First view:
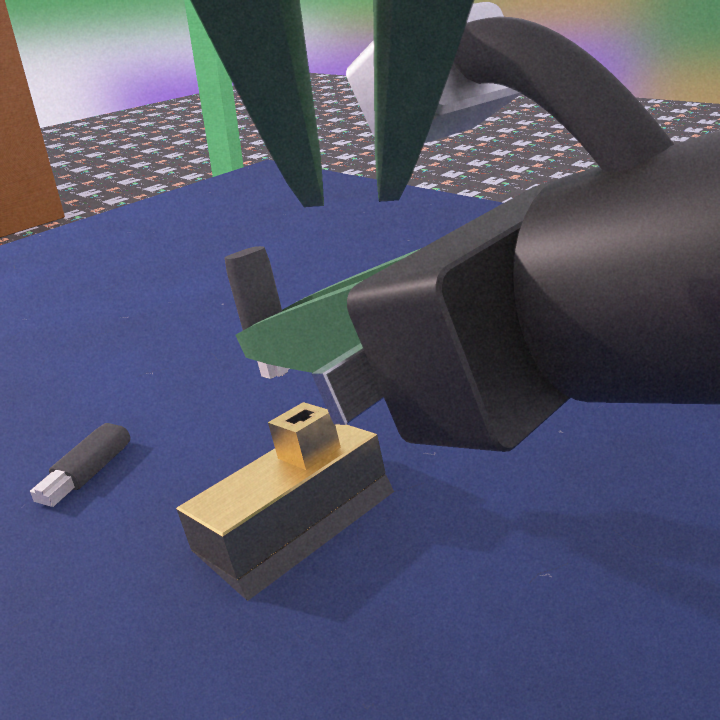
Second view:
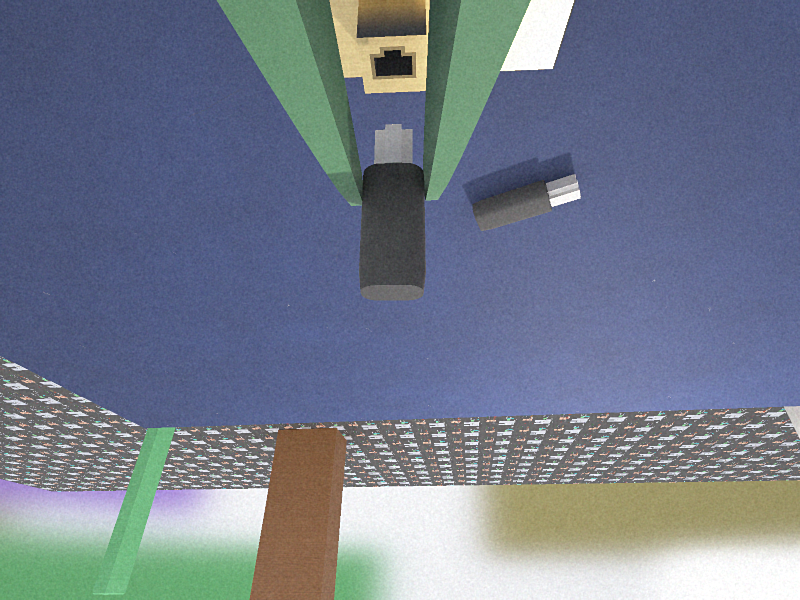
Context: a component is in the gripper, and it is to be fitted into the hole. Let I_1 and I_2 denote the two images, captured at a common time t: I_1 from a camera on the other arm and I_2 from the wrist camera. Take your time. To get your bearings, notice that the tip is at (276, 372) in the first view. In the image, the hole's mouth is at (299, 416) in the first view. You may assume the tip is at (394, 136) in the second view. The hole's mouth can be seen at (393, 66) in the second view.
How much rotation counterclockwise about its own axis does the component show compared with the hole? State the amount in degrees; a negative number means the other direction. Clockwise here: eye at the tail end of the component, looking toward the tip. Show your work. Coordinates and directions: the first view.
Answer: Across its tip, its midline runs from (265, 378) to (286, 367)
Matched to the hole, that would run from (266, 378) to (286, 367)
So it's rolled about 1° clockwise
=> -1
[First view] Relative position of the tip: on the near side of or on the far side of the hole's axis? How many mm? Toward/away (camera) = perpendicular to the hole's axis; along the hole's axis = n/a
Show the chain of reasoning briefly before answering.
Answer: The first view: tip at (276, 372), hole at (299, 416)
The second view: tip at (394, 136), hole at (393, 66)
Let g be the gap along the axis, d the offset away from the first view's camera, and s the offset to the right in the first view
s ≈ -4.9 mm
In the first view it looks 21.2 mm out along the axis: 0.91 g + 0.42 d = 21.2
In the second view it looks 0.4 mm across the axis (right is positive): -0.47 d - 0.88 s = 0.4
Solving: g = 19.5 mm, d = 8.3 mm
=> Far side, 8.3 mm
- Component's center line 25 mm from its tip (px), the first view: (262, 319)
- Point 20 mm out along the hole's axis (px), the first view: (288, 375)
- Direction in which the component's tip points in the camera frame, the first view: [0.20, 0.91, 0.36]
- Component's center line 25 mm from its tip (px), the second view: (393, 202)
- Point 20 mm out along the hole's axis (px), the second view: (393, 114)
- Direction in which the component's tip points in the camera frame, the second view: [0.01, -0.93, 0.37]
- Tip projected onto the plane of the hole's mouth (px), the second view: (394, 90)
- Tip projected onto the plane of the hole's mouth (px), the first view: (287, 412)
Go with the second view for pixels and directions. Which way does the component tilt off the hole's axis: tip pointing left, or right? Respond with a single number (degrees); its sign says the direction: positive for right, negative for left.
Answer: 0
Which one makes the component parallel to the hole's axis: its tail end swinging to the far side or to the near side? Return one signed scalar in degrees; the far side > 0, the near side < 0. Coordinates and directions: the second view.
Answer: 0
